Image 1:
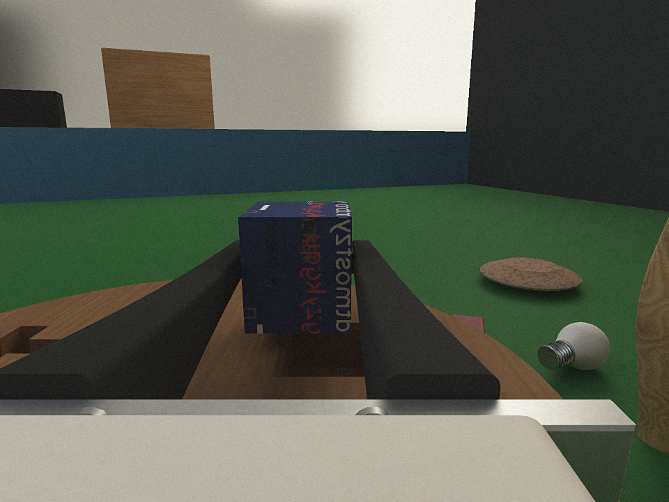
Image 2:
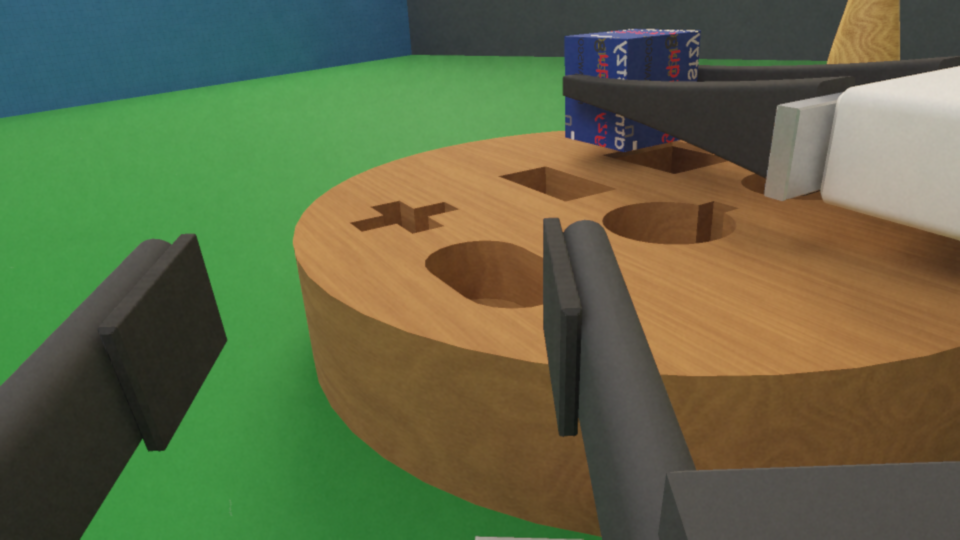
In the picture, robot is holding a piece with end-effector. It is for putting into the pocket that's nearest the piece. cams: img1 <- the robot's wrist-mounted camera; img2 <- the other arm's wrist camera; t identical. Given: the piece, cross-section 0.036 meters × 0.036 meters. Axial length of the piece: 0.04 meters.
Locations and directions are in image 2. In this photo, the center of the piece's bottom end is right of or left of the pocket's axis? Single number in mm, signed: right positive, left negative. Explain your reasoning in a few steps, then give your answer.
Lower end at (627, 137), pocket at (673, 155)
Gap along the axis ≈ 7.4 mm
Pushed straight in, it lands at (626, 155)
Its miss has a component of 46.8 px left
Scale that way ≈ 2.53 px/mm
Offset = 46.8 / 2.53 = 18.5 mm
Answer: -18.5
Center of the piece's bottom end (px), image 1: (301, 313)
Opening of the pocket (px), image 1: (337, 346)
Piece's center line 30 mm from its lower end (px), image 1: (300, 235)
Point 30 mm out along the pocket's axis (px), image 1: (337, 265)
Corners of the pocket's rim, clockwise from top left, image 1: (291, 324), (383, 325), (396, 373), (279, 373)
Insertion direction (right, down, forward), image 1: [0.00, 0.97, 0.25]
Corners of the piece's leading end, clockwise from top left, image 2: (564, 137), (630, 125), (692, 137), (624, 152)
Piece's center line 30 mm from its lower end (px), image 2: (630, 60)
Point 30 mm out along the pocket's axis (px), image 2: (678, 79)
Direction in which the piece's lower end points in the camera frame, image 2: [0.05, 0.92, 0.39]
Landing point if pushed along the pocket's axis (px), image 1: (302, 331)
